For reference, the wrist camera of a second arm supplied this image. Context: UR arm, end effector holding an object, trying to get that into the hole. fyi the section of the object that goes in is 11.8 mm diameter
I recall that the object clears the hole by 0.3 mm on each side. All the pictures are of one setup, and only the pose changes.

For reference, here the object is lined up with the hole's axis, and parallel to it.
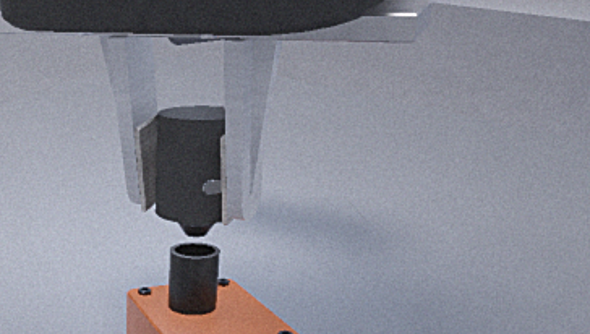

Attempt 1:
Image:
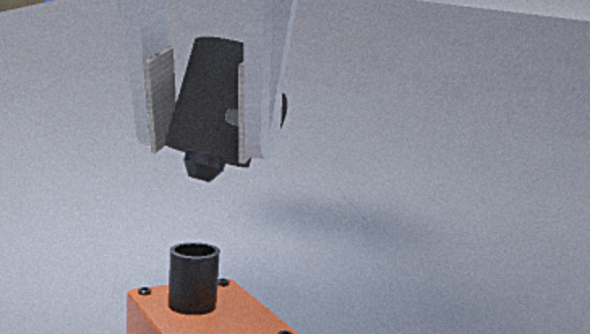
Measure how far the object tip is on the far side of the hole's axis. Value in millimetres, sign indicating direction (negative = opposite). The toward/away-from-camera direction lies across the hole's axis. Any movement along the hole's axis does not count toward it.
-7
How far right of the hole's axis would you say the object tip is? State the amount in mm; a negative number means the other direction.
0
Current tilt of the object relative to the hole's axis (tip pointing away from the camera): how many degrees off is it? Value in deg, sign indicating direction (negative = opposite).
-15.9
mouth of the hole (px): (194, 250)

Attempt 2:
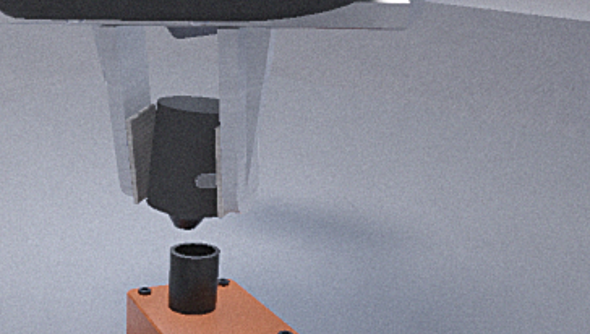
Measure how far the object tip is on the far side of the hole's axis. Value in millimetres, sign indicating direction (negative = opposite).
-1
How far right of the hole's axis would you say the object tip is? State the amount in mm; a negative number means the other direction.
-3
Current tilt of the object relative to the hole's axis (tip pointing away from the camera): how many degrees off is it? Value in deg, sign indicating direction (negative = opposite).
1.4
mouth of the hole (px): (194, 250)

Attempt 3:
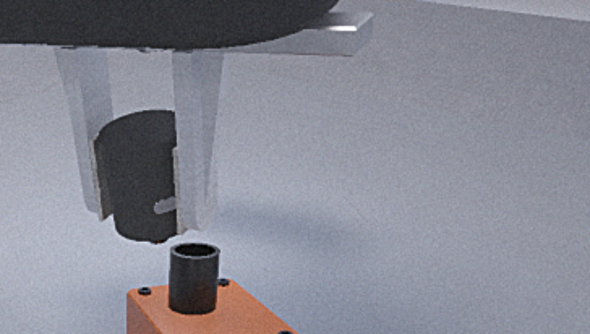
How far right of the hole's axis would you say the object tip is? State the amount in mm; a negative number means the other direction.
-11
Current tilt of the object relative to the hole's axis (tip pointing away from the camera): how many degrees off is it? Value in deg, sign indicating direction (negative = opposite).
14.0
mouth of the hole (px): (194, 250)

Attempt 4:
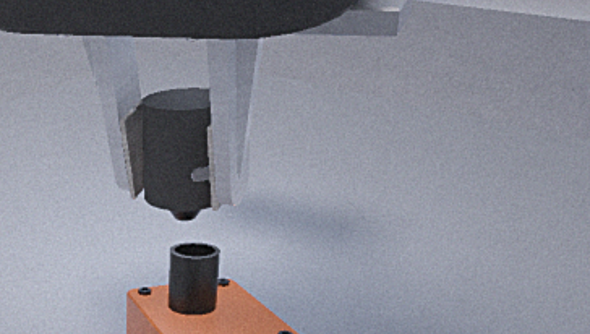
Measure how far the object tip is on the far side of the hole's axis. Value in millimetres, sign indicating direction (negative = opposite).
4
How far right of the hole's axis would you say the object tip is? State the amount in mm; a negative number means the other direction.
-3
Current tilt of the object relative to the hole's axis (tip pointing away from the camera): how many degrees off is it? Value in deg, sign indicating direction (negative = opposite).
5.8
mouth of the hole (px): (194, 250)

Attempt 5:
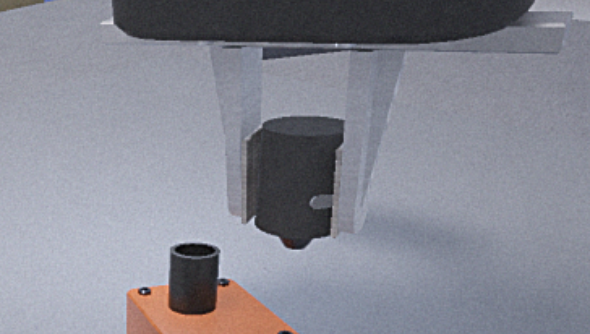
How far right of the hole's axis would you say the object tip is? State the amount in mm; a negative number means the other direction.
29
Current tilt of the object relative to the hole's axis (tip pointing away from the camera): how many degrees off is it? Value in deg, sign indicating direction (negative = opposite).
2.7
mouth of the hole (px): (194, 250)
